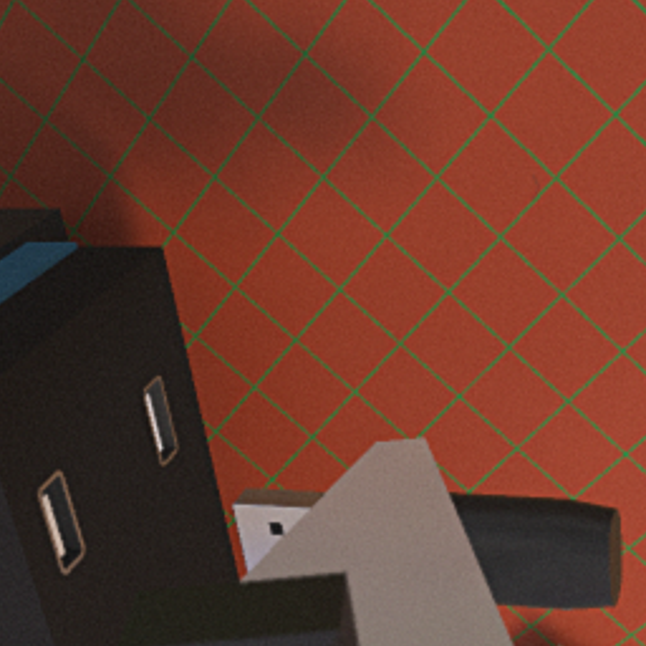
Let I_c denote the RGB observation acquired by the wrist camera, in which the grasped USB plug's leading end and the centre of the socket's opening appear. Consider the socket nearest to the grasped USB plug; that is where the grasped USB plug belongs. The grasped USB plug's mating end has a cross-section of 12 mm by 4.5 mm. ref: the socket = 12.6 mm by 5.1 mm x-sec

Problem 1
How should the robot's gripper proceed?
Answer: It's lined up and straight, so slide it straight in.
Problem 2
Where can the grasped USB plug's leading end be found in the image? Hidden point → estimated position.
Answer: (246, 534)
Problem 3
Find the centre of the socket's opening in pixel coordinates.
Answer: (61, 523)
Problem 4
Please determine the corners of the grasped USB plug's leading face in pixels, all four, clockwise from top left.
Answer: (245, 486), (261, 563), (248, 581), (231, 504)
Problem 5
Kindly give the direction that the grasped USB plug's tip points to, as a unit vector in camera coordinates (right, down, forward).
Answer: [-0.96, -0.06, 0.26]
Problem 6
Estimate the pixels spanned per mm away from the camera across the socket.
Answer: 4.1
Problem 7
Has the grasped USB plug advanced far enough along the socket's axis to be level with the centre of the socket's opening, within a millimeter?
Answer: no
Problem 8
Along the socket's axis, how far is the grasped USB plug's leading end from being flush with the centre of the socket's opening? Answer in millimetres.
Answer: 28 mm
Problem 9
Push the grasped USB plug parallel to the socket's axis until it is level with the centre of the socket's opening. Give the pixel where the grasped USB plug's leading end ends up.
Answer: (61, 523)
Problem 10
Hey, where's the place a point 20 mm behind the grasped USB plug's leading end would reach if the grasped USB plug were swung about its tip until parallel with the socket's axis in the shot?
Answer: (389, 543)
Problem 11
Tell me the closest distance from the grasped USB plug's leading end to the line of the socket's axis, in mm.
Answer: 0
